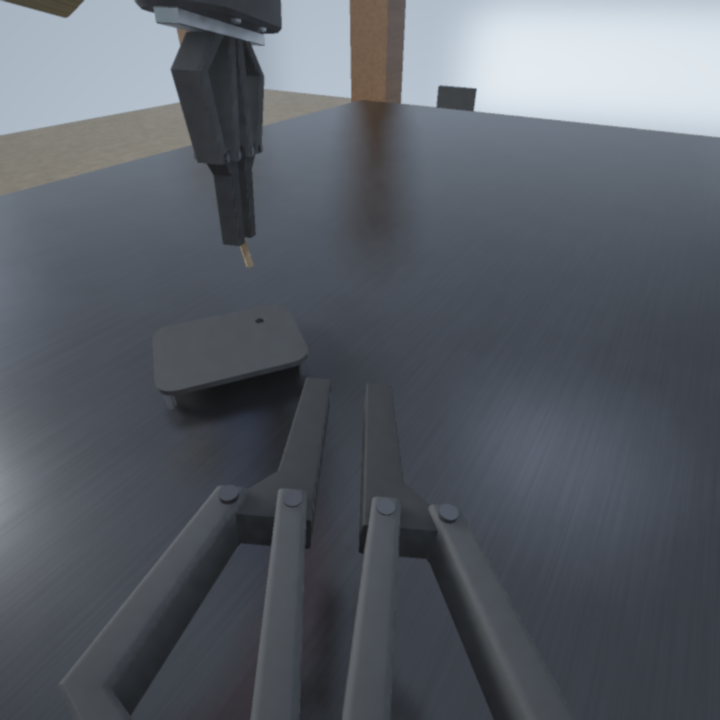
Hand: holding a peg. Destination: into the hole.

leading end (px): (249, 265)
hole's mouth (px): (259, 320)
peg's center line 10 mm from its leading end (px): (246, 253)
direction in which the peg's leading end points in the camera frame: [0.06, 0.63, 0.77]
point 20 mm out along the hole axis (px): (255, 294)
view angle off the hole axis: 57°
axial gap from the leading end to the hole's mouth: 23.8 mm
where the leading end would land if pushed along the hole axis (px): (255, 294)

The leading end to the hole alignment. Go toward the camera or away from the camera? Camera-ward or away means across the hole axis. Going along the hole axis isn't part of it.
toward

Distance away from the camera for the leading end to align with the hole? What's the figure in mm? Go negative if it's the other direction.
-35.4

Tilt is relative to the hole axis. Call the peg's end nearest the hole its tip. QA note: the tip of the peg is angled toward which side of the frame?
Right

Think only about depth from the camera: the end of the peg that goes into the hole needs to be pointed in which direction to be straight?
Toward the camera

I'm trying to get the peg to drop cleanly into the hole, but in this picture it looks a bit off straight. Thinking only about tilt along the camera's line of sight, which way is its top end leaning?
Toward the camera
